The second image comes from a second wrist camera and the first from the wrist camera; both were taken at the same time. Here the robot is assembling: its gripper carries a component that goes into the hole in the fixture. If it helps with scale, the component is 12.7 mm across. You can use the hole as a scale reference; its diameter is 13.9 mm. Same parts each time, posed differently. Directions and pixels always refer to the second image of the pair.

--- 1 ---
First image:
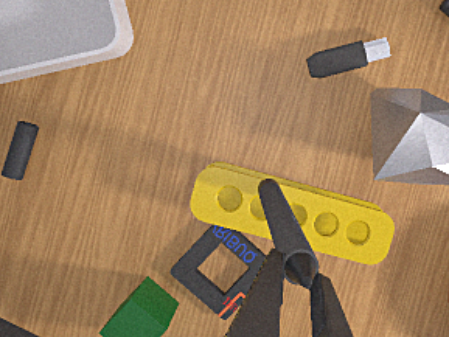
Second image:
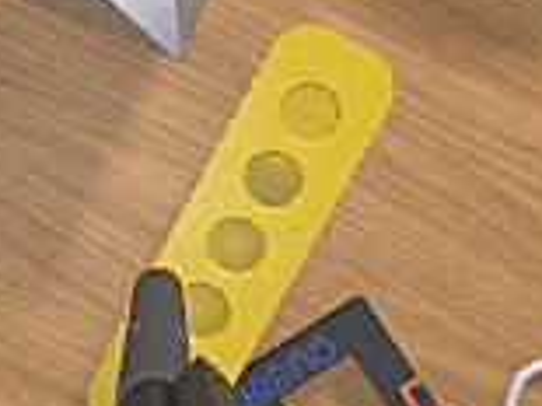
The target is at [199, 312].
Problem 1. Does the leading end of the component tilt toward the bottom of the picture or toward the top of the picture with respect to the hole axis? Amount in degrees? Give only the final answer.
5 degrees down
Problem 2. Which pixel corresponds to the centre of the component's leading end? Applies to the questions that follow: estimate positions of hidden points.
[158, 291]
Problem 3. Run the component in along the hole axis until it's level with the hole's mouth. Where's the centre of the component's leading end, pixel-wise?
[159, 287]

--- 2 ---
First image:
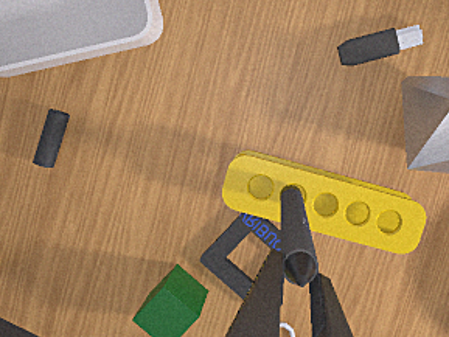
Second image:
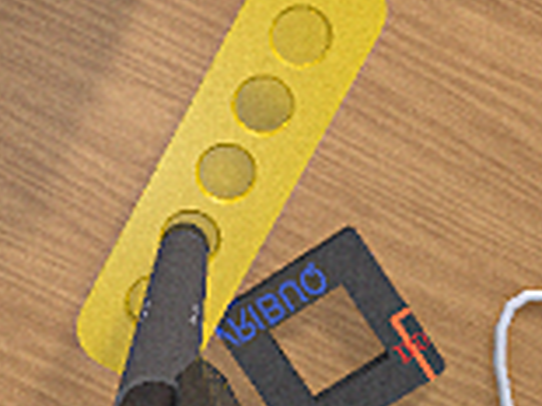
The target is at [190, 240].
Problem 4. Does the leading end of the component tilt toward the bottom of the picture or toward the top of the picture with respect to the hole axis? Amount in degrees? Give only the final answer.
0 degrees
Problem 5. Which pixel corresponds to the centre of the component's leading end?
[184, 245]
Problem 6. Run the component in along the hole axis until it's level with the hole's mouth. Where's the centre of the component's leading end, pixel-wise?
[184, 244]

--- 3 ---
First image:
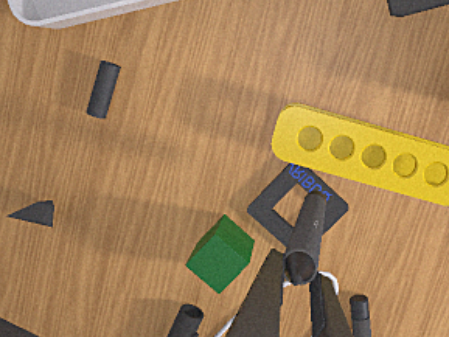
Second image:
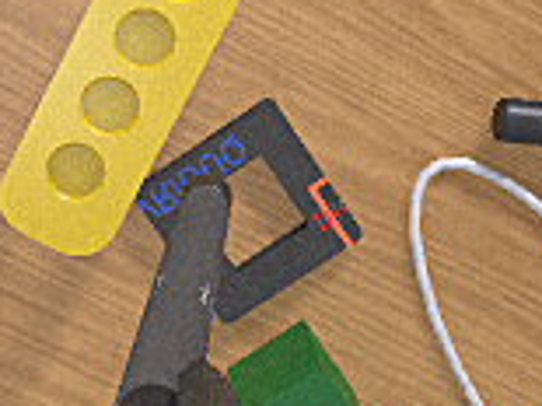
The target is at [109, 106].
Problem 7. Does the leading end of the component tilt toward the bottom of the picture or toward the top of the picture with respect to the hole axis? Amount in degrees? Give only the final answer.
3 degrees up
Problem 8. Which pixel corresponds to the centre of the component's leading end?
[207, 196]
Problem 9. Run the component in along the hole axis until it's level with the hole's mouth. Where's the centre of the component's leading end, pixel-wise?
[206, 187]

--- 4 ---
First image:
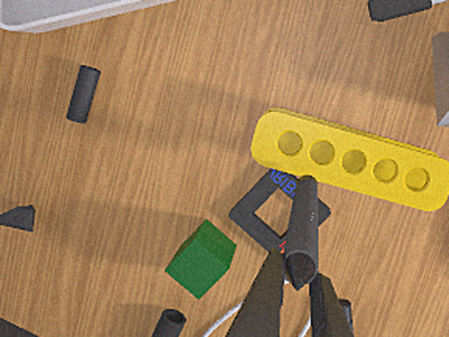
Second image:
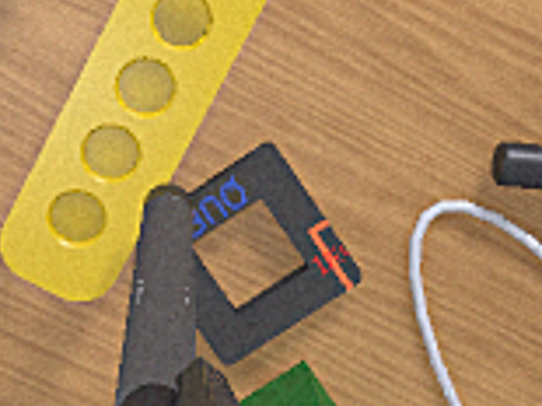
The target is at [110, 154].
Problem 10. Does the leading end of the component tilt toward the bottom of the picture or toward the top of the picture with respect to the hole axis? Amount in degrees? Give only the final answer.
2 degrees up
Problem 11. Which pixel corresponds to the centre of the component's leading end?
[168, 206]
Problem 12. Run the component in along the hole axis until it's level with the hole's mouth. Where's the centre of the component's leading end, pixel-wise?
[168, 198]

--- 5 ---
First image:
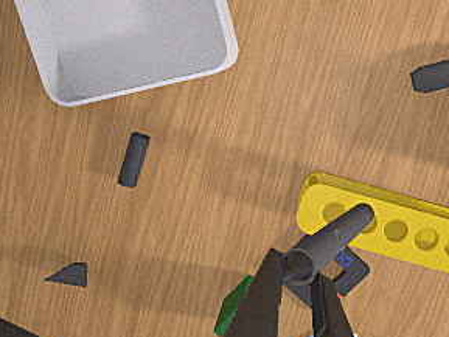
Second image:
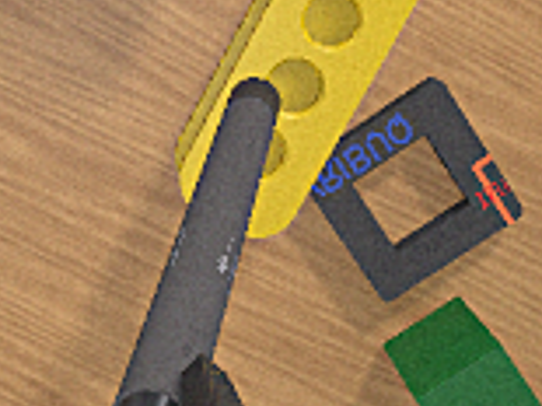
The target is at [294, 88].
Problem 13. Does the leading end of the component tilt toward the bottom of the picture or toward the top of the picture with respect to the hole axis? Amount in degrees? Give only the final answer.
14 degrees up
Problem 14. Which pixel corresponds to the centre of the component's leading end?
[255, 99]
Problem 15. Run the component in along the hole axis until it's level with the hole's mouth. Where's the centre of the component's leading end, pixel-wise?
[247, 89]

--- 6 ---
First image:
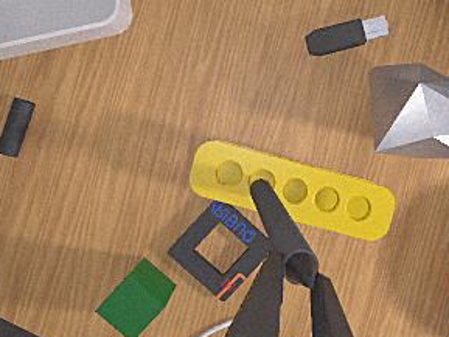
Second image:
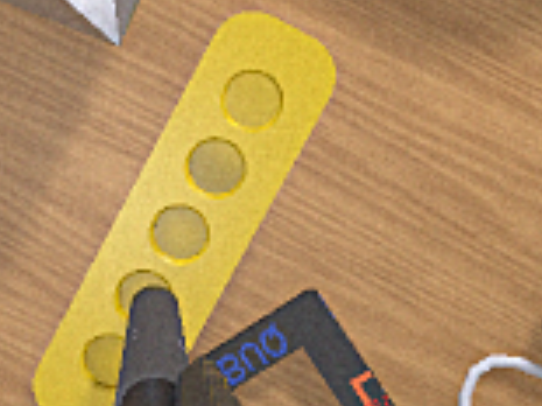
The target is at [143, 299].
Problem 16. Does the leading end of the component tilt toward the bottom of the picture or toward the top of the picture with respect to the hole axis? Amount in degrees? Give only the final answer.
5 degrees down
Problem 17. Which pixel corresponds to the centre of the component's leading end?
[154, 308]
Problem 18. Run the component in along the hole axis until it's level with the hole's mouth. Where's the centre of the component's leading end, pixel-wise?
[156, 305]
